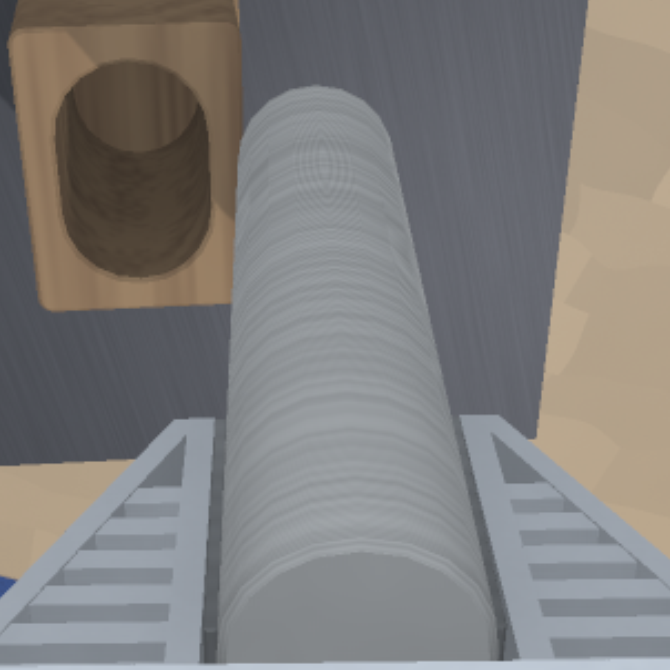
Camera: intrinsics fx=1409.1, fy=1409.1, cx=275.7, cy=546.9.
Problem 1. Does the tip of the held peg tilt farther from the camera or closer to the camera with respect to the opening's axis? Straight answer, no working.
Farther
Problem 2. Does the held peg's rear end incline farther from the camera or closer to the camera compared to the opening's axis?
Closer
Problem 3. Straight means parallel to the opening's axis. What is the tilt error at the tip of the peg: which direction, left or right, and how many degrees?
Right, 4.1°
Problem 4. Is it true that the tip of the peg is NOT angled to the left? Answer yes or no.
yes
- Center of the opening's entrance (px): (134,176)
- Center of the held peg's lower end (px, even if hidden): (315,198)
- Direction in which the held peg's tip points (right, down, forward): [-0.01, -0.57, 0.82]
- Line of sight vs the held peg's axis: 21.1°
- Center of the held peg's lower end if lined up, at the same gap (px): (134,205)
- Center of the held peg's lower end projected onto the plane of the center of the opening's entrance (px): (307,169)
